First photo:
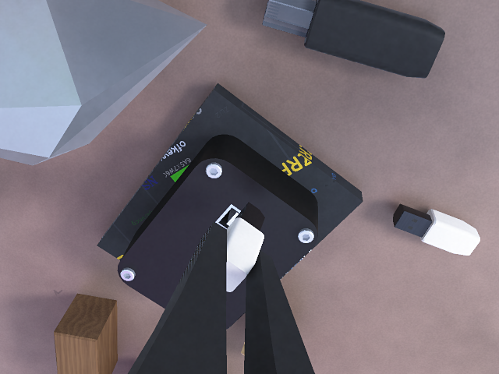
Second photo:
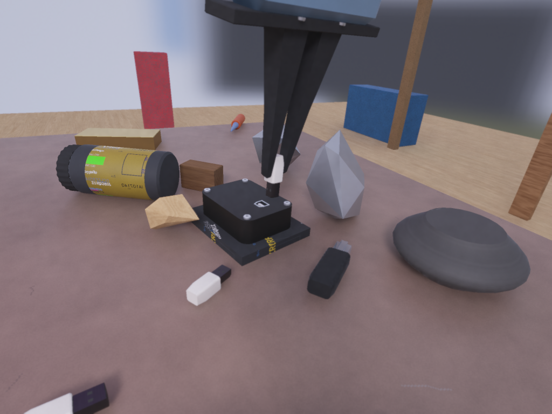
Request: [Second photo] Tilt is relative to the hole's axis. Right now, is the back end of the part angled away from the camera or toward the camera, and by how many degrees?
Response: Away from the camera, 5.5 degrees
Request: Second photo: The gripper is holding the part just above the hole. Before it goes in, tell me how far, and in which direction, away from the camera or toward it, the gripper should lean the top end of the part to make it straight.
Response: 5.5 degrees, toward the camera
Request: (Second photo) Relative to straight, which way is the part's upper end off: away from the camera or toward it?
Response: Its upper end is off away from the camera.
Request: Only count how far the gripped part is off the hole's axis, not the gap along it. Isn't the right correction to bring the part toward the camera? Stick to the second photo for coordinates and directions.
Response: No
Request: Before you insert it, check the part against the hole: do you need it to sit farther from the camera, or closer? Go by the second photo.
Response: Farther
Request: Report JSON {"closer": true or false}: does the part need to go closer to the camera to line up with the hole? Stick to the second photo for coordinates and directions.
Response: {"closer": false}
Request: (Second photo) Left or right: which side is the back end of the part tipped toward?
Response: Right
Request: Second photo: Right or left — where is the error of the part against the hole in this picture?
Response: Right
